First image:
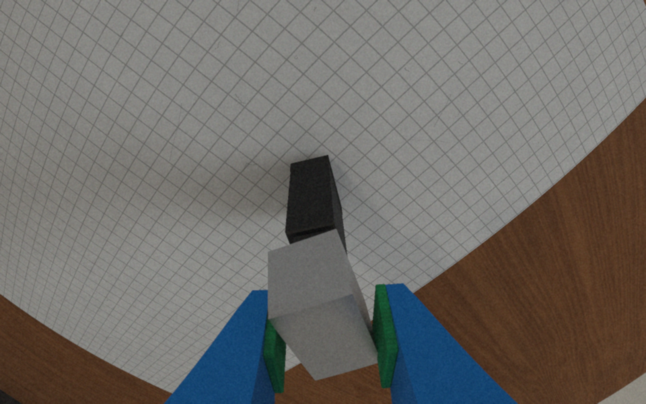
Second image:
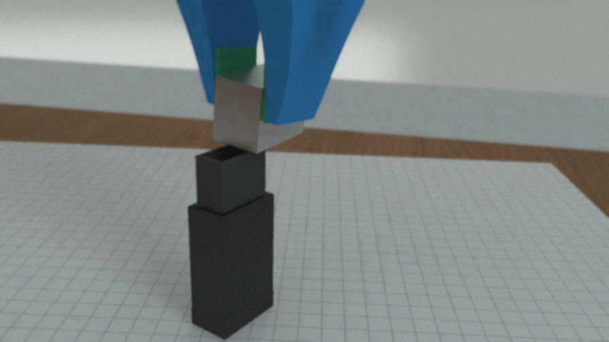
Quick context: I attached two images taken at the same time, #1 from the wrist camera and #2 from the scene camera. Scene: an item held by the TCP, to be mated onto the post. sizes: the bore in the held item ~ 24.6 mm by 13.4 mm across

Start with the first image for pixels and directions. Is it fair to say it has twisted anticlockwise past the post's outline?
Yes
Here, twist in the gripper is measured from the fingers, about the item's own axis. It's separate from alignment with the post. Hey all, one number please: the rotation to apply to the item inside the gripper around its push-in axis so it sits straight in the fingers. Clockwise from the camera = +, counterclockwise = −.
16.3°
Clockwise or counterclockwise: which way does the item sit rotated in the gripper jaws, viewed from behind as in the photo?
Counterclockwise
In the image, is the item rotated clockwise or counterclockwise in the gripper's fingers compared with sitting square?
counterclockwise
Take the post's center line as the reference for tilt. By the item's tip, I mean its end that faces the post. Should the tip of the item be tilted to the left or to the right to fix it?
The tip should be tilted to the right.
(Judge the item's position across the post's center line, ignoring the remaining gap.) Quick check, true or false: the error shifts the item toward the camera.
True
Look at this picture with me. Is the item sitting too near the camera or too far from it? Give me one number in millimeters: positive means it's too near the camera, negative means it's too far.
+12.2 mm
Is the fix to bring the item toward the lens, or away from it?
Away from the lens, 12.2 mm.
